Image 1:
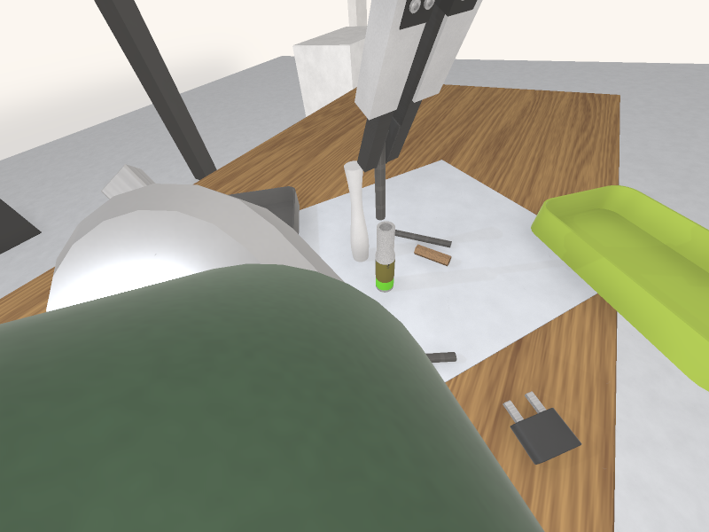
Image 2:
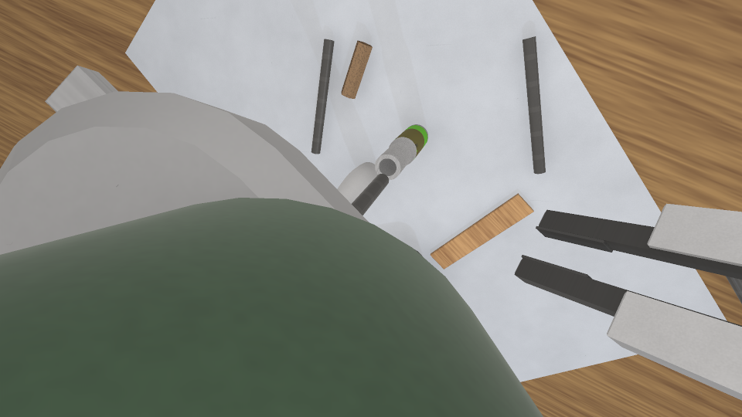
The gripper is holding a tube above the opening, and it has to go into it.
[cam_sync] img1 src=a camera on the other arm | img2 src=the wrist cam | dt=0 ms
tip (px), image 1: (380, 217)
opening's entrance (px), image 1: (385, 227)
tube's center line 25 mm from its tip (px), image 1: (380, 194)
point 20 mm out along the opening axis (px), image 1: (386, 210)
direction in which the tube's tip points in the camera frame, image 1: [0.11, 0.66, 0.75]
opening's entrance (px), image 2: (387, 167)
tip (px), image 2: (382, 180)
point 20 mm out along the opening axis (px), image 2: (378, 176)
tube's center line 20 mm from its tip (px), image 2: (372, 191)
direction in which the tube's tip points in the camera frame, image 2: [0.32, -0.41, 0.85]
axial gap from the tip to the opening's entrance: 11.3 mm
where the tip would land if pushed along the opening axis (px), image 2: (387, 174)
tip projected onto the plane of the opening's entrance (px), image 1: (380, 226)

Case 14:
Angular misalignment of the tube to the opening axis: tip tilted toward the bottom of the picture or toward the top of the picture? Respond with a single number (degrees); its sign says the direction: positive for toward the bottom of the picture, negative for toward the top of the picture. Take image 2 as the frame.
-1

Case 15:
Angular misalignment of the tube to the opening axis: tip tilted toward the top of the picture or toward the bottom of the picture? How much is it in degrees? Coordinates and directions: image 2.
1° up

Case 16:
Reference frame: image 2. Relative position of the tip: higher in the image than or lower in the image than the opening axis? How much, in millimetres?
5.3 mm lower

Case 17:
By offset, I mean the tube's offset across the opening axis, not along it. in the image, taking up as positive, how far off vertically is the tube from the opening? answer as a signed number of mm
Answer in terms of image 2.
-5.3 mm
